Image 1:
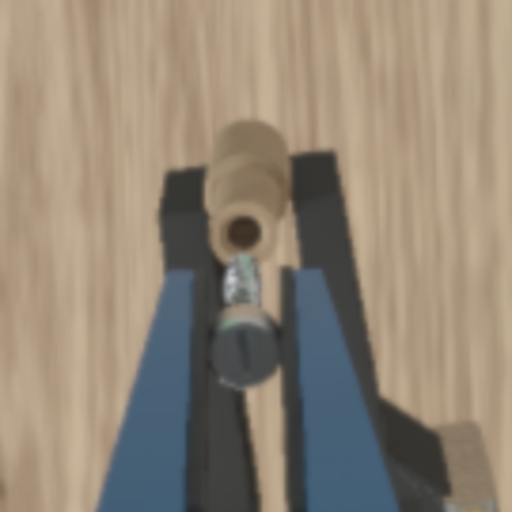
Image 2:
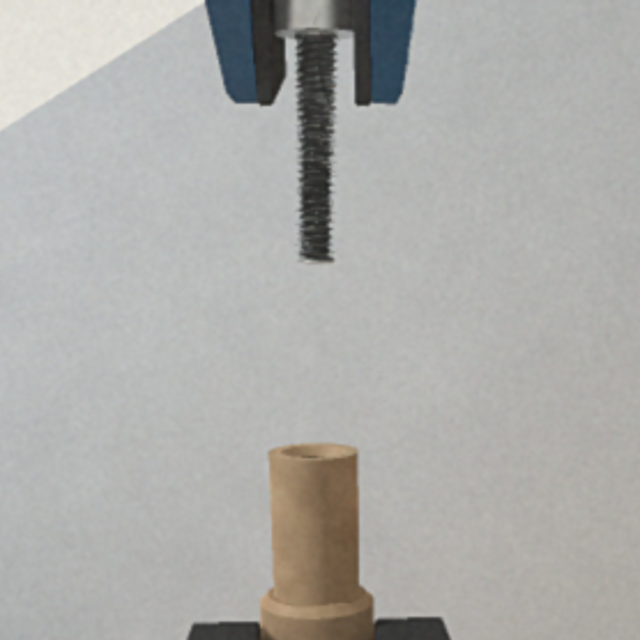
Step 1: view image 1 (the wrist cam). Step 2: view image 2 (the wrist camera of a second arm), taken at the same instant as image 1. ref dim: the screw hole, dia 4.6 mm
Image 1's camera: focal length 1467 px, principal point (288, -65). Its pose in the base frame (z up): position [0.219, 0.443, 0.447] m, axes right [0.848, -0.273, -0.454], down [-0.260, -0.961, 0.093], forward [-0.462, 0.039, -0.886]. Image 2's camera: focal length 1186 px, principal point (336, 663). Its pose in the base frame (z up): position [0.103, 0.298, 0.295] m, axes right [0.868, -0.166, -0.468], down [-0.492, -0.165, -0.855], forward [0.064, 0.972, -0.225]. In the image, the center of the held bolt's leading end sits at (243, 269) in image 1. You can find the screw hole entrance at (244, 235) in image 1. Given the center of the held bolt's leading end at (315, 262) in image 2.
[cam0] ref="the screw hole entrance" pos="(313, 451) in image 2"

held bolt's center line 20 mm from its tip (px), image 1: (244, 342)
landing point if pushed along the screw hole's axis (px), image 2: (319, 446)
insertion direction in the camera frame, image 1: [-0.01, -0.16, 0.99]
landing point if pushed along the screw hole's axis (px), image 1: (246, 216)
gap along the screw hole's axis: 17.6 mm
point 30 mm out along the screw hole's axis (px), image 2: (305, 117)
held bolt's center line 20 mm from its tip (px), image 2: (316, 26)

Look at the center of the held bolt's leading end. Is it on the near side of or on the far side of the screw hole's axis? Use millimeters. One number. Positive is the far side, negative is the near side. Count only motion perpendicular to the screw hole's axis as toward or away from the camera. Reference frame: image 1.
-2.5
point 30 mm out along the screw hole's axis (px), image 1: (238, 335)

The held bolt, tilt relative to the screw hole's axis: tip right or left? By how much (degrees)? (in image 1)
left, 2°

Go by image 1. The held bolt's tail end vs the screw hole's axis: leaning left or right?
right

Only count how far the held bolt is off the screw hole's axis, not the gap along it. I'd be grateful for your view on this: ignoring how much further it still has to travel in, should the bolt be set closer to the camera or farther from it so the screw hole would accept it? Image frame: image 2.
closer
